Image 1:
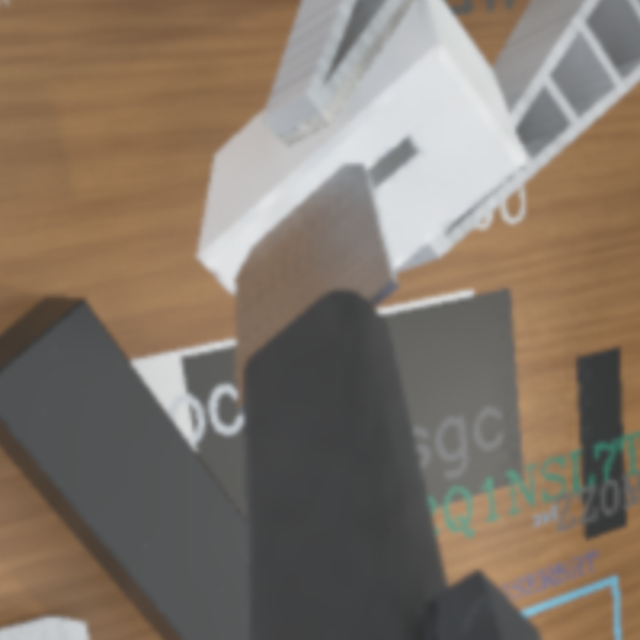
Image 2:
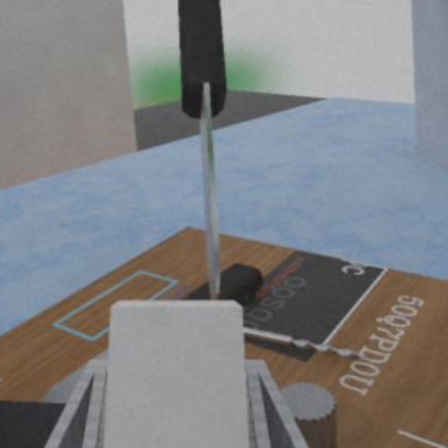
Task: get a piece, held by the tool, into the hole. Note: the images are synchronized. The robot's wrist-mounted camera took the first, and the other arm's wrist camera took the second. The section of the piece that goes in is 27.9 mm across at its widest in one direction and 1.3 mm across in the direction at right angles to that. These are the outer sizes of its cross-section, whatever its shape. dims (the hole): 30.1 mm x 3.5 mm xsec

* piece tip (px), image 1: (297, 207)
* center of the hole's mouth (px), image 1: (344, 204)
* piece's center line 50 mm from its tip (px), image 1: (315, 346)
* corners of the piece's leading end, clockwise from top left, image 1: (252, 245), (342, 164), (345, 167), (254, 248)
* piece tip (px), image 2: (215, 298)
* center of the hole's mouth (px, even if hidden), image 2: (188, 322)
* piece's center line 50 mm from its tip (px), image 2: (204, 109)
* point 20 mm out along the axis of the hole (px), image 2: (188, 235)
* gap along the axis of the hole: 6 mm
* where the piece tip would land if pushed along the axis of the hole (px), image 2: (216, 325)
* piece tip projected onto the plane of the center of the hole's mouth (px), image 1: (298, 193)
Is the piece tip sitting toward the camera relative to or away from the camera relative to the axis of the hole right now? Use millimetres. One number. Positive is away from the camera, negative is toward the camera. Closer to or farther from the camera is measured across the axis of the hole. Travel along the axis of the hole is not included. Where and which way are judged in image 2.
+5
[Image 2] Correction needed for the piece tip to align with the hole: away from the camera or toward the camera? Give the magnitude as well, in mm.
toward, 5 mm
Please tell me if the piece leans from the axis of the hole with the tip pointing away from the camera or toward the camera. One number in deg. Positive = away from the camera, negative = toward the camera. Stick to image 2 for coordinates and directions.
+2.8
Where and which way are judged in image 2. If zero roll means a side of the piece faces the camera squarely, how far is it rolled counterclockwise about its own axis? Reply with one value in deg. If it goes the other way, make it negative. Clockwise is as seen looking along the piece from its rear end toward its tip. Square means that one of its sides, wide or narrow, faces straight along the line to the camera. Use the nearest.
+3.9
